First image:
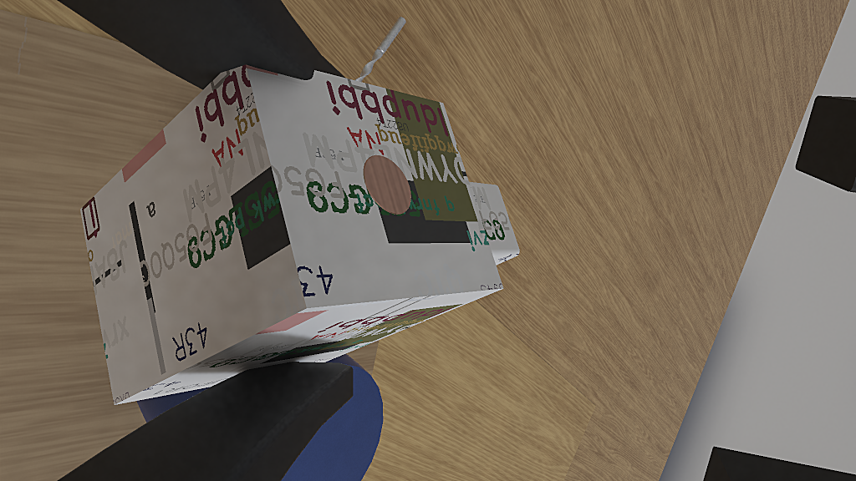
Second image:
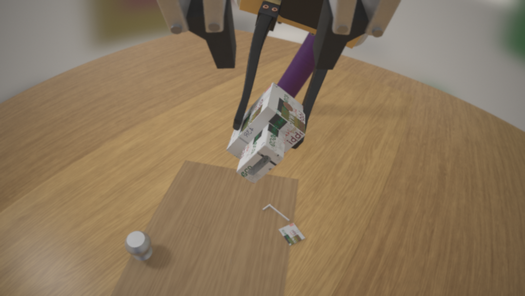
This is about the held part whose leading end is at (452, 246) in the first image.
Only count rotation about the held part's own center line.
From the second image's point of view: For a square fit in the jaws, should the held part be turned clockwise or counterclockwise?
Counterclockwise
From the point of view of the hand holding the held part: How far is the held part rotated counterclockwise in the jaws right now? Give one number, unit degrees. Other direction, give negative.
21
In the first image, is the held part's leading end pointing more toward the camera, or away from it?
Away
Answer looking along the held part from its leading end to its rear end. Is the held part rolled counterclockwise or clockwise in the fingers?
Clockwise
